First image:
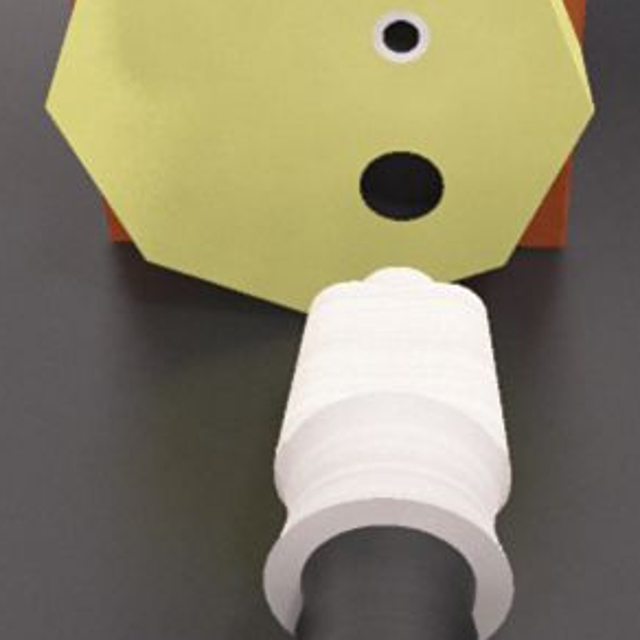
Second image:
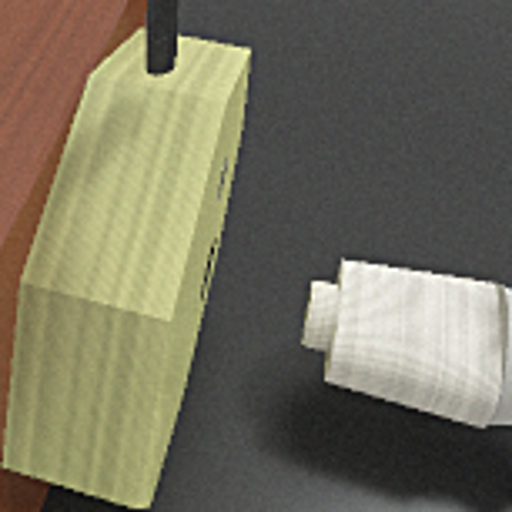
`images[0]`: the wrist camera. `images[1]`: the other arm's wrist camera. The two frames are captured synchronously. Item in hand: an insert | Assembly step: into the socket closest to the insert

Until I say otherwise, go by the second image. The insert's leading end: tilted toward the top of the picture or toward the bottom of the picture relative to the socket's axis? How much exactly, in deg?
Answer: down, 1.6 degrees
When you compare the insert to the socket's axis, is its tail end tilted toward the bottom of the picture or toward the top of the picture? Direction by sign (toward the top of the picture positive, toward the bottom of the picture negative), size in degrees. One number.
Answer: 1.6
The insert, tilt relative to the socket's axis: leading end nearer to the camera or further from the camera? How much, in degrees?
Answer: further, 2.1 degrees
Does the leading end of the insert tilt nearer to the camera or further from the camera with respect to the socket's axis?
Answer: further
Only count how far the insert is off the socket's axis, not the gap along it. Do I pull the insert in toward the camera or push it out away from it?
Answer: Pull it in toward the camera, 5 mm.
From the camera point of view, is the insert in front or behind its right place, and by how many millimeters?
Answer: Behind, 5 mm
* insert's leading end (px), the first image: (398, 302)
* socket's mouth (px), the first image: (401, 186)
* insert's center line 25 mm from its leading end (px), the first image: (394, 411)
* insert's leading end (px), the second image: (307, 312)
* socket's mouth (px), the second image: (208, 269)
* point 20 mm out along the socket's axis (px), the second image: (298, 292)
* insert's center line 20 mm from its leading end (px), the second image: (401, 333)
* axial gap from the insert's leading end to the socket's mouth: 23 mm
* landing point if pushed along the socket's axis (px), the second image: (205, 286)
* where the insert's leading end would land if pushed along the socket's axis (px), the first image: (401, 216)
